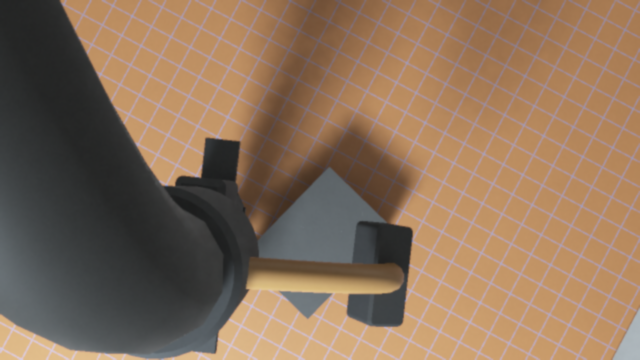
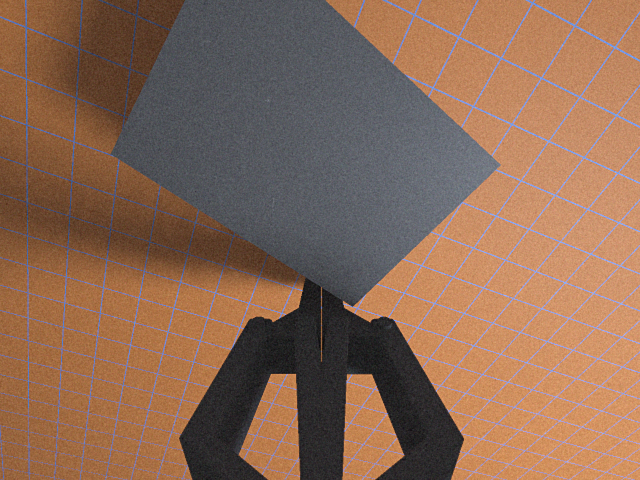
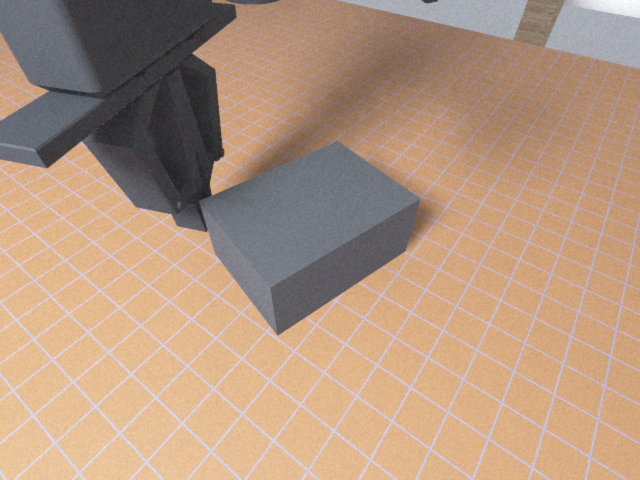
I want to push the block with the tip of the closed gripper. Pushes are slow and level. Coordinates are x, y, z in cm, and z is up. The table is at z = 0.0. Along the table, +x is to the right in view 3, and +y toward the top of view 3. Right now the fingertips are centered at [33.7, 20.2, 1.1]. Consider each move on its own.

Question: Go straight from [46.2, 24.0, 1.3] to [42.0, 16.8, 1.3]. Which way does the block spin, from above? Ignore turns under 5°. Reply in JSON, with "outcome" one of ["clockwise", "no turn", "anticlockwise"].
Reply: {"outcome": "clockwise"}

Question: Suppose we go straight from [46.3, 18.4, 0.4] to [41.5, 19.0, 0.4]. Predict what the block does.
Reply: It slides, and turns counterclockwise by about 10° (seen from above).

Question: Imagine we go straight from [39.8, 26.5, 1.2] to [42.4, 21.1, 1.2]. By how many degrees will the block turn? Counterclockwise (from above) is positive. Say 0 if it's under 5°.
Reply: -41
